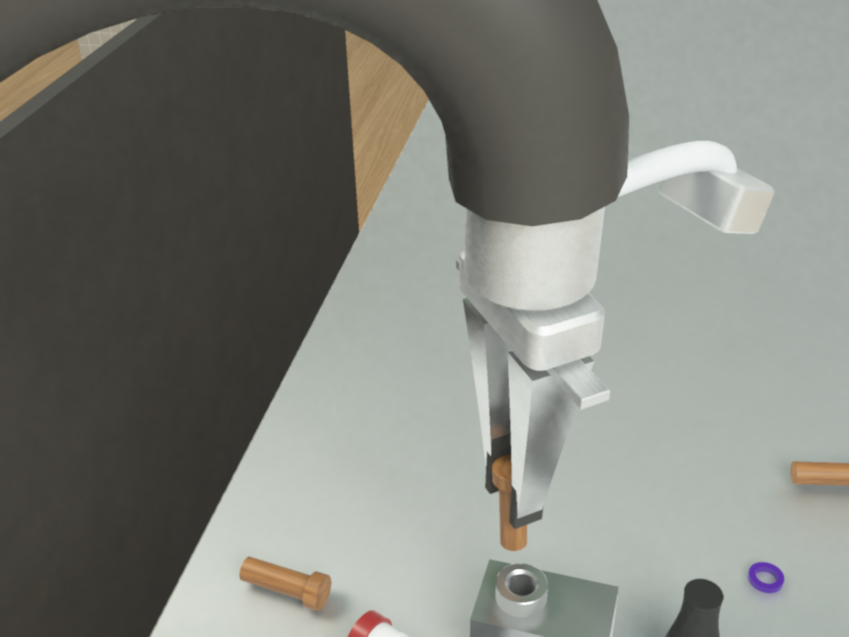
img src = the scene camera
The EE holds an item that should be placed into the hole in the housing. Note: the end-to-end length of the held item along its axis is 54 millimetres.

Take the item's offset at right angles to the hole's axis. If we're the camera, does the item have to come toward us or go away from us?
toward us

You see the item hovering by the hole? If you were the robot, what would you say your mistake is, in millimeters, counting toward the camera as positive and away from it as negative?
-18.6 mm

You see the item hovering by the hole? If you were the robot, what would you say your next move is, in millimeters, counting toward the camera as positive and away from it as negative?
+18.6 mm

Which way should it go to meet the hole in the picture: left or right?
Right

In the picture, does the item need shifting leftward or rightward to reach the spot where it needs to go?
It needs shifting rightward.

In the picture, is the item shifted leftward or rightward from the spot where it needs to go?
It's shifted leftward.
